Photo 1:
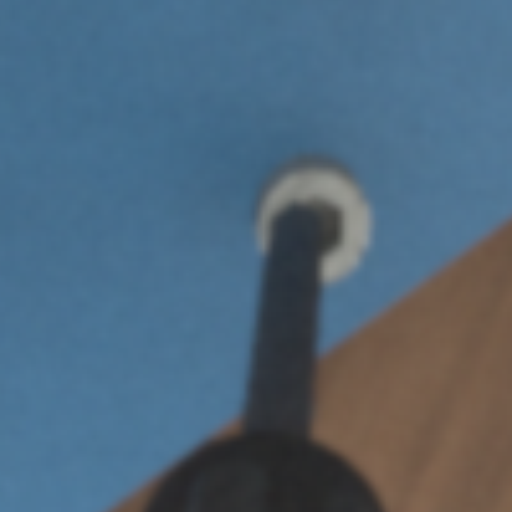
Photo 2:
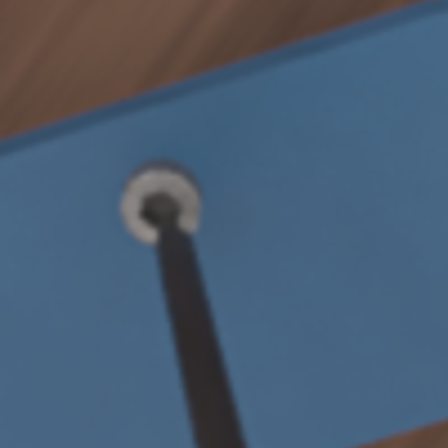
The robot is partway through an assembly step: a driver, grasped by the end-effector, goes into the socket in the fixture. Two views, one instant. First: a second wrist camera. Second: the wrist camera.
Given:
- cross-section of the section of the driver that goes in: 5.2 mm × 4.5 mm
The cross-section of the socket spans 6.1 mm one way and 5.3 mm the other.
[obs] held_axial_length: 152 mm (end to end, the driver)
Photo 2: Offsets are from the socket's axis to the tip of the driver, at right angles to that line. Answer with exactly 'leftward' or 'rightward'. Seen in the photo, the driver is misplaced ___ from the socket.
rightward

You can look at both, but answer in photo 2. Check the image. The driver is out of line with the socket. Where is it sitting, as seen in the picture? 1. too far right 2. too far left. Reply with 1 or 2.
1

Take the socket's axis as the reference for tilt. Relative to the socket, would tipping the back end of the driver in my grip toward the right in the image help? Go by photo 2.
No

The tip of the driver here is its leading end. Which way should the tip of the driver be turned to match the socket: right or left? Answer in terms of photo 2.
Right

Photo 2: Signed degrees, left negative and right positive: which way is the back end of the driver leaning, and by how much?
+7°

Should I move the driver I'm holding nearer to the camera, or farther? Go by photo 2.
I should move it nearer.

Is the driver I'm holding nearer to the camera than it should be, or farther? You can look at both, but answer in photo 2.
It's farther than it should be.
